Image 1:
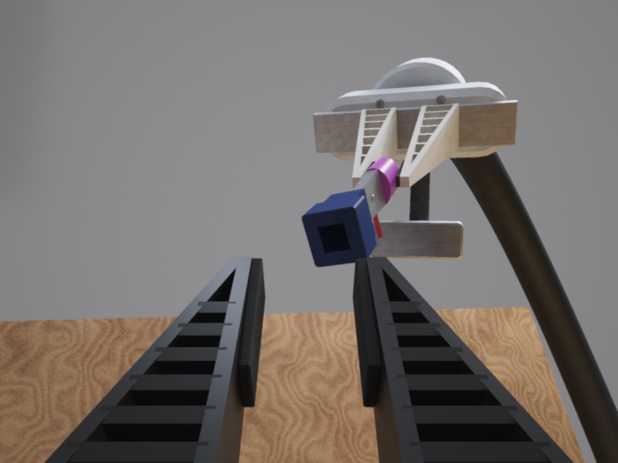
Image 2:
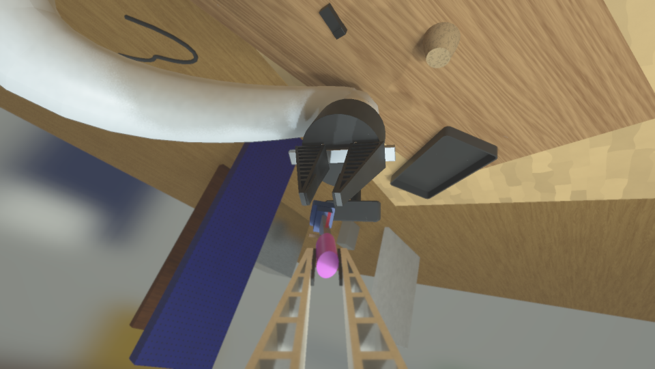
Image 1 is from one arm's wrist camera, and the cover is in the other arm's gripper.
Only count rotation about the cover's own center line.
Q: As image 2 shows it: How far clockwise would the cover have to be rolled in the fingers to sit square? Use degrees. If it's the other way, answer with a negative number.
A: -11

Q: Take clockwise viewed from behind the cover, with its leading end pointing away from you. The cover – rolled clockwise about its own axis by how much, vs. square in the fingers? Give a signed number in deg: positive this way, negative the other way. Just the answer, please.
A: 11
